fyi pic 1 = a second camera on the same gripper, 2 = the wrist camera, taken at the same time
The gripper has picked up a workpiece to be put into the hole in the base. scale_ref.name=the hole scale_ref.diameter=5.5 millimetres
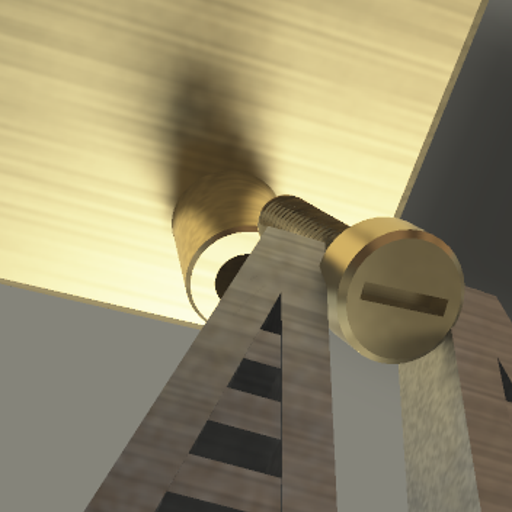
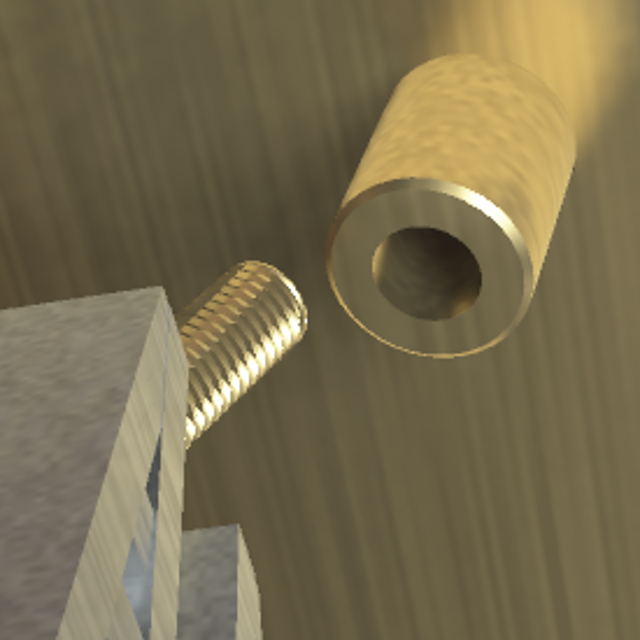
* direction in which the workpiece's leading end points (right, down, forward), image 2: [0.47, -0.51, 0.72]
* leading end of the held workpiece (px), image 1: [284, 222]
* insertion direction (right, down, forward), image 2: [0.23, -0.62, 0.75]
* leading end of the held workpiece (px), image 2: [265, 304]
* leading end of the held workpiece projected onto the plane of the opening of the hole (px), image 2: [281, 270]

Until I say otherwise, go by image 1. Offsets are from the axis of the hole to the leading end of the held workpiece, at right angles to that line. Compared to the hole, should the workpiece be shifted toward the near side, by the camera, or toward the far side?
Toward the far side, 5.7 mm.

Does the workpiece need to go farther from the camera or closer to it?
Farther from the camera, by 5.7 mm.
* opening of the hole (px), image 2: [426, 274]

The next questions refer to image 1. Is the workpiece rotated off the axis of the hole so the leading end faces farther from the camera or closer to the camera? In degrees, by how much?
7° farther

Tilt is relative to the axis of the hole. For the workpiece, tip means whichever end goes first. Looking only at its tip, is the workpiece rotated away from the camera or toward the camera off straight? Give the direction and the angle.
Away from the camera, 7°

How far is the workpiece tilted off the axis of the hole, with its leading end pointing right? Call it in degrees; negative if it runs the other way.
-13

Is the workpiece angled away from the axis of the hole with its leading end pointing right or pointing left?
left
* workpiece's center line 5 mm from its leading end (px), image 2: [212, 353]
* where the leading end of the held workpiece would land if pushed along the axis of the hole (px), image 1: [278, 207]
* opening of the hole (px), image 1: [246, 282]
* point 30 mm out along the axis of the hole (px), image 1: [306, 477]

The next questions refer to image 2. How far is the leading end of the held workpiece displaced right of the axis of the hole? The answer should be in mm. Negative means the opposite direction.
-6.6

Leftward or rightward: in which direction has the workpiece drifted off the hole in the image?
Leftward
